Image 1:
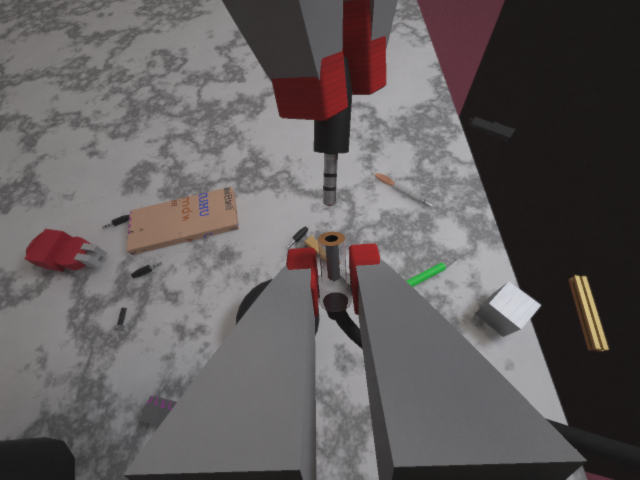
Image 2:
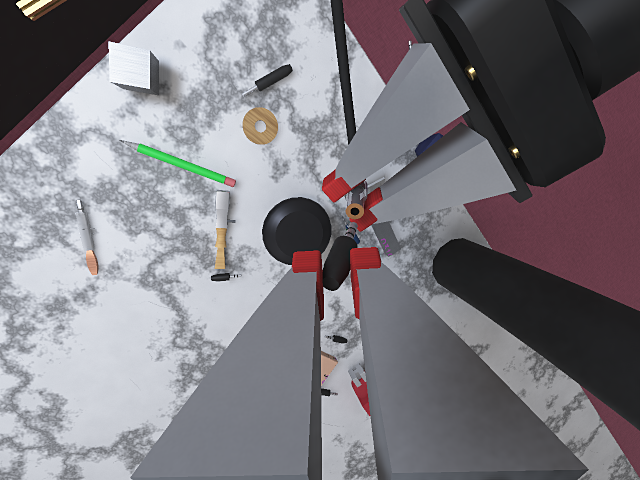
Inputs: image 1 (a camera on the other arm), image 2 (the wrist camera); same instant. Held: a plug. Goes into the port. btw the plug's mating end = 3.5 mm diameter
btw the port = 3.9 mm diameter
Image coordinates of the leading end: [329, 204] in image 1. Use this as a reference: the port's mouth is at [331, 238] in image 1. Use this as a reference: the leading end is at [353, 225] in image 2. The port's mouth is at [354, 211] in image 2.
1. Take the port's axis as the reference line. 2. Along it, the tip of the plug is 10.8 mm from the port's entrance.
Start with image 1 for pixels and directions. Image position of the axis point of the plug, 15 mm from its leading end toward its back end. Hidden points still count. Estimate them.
[331, 147]

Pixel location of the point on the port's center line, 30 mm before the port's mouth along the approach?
[324, 131]

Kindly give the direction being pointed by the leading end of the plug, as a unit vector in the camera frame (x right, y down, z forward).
[-0.02, 0.92, 0.39]

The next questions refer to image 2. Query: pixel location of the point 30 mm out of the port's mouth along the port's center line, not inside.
[351, 254]

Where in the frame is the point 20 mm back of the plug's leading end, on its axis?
[341, 255]

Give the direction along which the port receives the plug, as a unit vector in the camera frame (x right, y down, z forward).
[0.14, -0.58, 0.80]

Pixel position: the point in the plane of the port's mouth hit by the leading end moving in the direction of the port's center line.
[354, 211]

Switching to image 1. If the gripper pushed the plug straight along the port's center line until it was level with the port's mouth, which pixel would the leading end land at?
[331, 238]

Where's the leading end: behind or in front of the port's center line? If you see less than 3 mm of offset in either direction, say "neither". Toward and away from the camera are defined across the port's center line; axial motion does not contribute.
neither

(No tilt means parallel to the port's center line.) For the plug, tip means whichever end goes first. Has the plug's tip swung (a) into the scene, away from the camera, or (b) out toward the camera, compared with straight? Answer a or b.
b

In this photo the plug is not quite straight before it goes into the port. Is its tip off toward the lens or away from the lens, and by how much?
Toward the lens, 8°
